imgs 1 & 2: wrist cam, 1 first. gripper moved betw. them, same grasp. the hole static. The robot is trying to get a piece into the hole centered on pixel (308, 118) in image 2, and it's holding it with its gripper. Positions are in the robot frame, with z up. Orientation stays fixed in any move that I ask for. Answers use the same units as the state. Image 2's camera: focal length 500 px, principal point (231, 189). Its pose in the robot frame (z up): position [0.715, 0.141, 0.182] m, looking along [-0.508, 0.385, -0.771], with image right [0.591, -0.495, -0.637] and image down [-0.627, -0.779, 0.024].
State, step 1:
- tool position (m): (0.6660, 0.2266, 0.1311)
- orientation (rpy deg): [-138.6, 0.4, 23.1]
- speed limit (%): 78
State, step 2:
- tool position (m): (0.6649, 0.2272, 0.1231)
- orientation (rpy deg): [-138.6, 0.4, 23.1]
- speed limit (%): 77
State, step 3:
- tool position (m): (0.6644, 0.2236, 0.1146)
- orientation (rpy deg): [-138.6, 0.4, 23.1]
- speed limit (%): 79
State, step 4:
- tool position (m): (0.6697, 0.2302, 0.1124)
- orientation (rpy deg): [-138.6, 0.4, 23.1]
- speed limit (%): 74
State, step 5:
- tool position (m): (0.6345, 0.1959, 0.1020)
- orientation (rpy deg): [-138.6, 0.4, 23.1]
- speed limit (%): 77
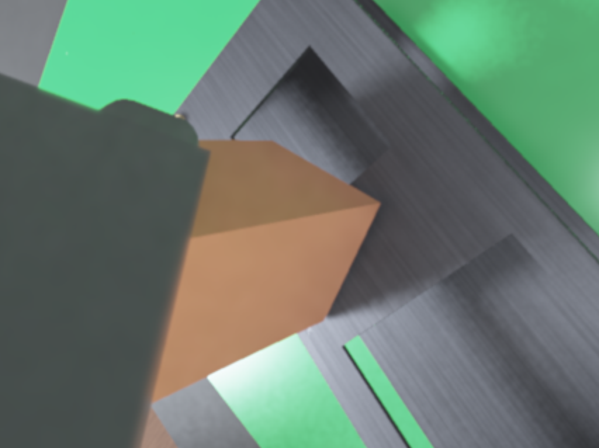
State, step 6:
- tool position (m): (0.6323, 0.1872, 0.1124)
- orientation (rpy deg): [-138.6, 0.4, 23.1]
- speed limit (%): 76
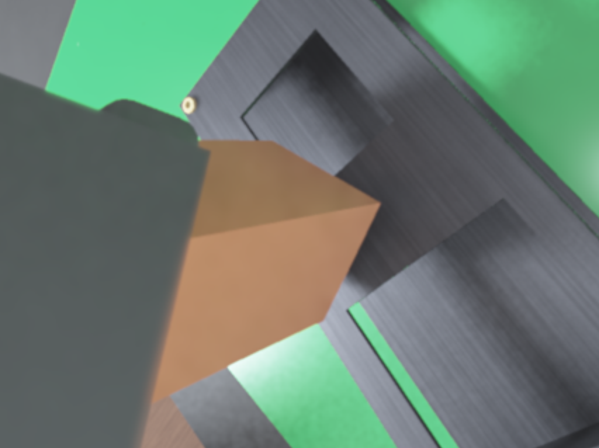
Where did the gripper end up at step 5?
(0.6345, 0.1959, 0.1020)
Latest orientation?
[-138.6, 0.4, 23.1]
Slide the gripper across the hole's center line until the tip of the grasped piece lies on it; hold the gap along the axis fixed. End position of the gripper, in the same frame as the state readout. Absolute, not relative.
(0.6525, 0.2170, 0.1124)
